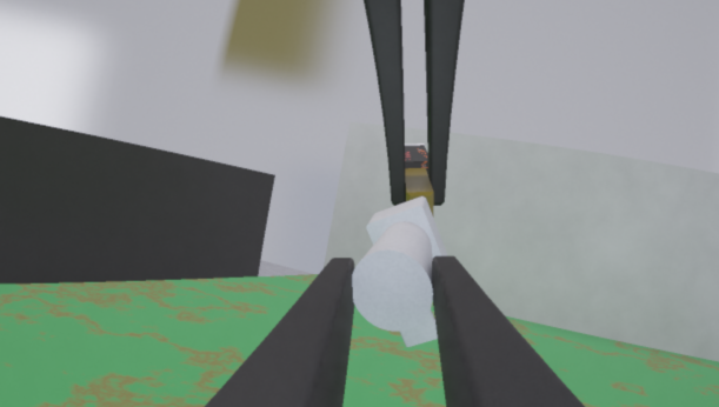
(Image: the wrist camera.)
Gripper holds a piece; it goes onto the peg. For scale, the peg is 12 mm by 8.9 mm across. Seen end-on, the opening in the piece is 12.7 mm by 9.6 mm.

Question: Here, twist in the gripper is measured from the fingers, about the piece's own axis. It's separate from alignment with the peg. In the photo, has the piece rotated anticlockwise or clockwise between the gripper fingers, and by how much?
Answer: It has rotated 21° anticlockwise between the fingers.
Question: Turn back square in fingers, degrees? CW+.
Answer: +21°
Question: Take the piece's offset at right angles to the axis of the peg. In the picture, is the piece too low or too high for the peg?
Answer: It's too low in the picture.
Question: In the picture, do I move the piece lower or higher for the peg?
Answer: Move it higher in the picture.
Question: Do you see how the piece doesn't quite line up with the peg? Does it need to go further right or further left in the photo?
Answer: It needs to go further right.
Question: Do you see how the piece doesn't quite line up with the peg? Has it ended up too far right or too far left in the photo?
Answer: It's ended up too far left.
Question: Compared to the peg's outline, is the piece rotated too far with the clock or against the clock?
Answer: against
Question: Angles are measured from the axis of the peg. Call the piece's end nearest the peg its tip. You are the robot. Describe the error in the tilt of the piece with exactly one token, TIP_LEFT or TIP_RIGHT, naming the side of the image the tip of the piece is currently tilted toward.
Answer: TIP_RIGHT
